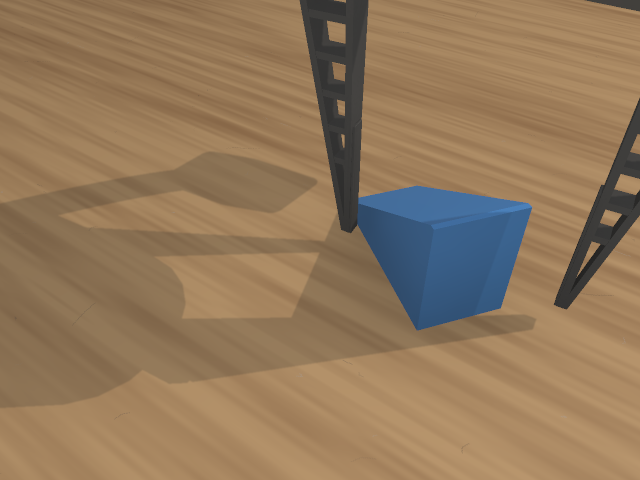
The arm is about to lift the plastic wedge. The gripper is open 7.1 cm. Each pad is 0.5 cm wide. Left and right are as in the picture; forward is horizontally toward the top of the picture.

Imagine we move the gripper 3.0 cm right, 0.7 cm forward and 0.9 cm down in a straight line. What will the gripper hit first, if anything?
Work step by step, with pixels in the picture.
Path of the gripper's tip: [448, 262] to [526, 265]
Height above the table: 0.9 cm to 0.0 cm
After 0.6 cm, a finger hits the plastic wedge at [371, 206].
Answer: The plastic wedge
